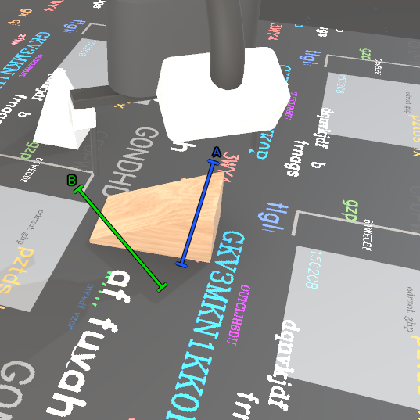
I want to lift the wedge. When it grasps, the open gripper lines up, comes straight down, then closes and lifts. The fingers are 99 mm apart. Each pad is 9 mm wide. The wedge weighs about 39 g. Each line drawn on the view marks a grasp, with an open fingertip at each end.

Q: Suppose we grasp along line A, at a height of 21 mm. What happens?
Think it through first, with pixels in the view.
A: Open fingertips: (181, 264) and (213, 162)
Way in: clear.
The fingers overlap it by 13 mm from their tips.
Width at the pads: 43 mm
Once gripped, the pads press on it head-on.
Weight: about 39 g
Center of mass: (173, 217), 15 mm horizontally from the middle of where it's gripped
The pads can hold that.
Answer: It's held firmly, and lifts cleanly.
